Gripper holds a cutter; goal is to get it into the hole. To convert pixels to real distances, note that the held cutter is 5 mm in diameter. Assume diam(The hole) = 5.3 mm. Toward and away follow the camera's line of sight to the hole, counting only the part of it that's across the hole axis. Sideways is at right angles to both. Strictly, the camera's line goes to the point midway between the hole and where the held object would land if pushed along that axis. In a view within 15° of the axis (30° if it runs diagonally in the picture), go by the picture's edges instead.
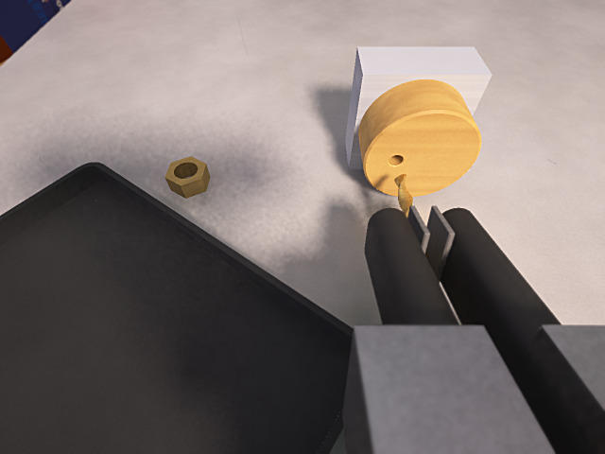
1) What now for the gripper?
It's lined up and straight, so guide it straight in.
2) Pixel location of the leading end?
(400, 177)
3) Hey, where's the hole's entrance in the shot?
(395, 161)
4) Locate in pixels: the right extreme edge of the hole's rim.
(403, 159)
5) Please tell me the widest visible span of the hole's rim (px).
15 px
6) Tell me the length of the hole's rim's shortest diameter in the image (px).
10 px
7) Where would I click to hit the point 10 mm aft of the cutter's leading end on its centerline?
(405, 197)
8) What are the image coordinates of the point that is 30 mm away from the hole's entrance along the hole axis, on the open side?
(411, 223)
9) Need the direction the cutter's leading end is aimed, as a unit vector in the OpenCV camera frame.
[0.00, -0.80, 0.60]
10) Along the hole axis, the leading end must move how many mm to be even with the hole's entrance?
9.0 mm
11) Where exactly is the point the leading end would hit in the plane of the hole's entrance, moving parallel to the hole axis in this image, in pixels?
(395, 160)
